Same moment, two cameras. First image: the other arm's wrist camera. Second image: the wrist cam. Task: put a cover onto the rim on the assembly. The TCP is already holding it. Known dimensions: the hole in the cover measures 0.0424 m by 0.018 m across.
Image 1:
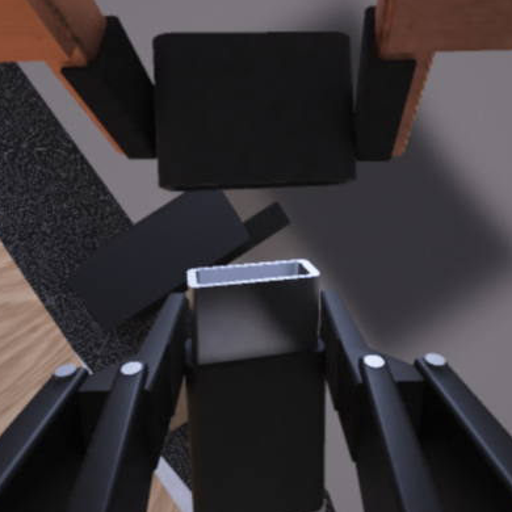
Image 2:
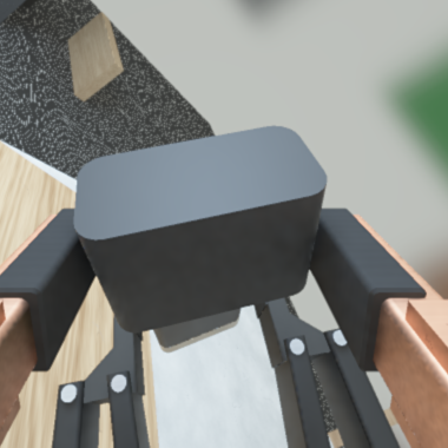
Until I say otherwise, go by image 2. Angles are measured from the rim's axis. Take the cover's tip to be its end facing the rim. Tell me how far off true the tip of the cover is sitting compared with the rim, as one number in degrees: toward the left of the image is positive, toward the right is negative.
-3°
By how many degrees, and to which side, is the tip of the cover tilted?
3° to the right
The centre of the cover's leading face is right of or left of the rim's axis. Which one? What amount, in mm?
5.0 mm right
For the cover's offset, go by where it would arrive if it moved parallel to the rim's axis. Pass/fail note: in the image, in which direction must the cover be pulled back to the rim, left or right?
Left
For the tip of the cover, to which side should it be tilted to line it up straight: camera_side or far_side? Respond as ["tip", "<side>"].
["tip", "far_side"]
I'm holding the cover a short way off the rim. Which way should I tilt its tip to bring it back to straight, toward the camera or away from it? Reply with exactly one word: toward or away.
away
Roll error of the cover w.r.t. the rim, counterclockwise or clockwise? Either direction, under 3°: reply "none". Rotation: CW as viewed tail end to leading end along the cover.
clockwise
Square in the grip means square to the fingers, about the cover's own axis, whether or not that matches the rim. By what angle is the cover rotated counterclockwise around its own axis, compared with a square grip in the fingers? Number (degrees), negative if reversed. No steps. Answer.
12
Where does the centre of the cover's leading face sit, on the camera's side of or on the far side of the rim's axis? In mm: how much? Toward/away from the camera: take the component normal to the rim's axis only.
23.3 mm to the camera's side
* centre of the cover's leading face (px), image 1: (258, 186)
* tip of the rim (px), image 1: (252, 272)
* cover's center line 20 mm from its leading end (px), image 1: (254, 106)
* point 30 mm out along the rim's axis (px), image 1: (250, 178)
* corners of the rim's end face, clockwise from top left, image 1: (187, 269), (305, 259), (321, 275), (188, 287)
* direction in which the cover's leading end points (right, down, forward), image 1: [0.04, 1.00, -0.01]
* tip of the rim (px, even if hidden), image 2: (189, 243)
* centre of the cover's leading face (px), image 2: (208, 273)
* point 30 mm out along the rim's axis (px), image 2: (185, 198)
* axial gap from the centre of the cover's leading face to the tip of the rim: 31.0 mm
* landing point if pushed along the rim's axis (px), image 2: (208, 310)
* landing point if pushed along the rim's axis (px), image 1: (260, 302)
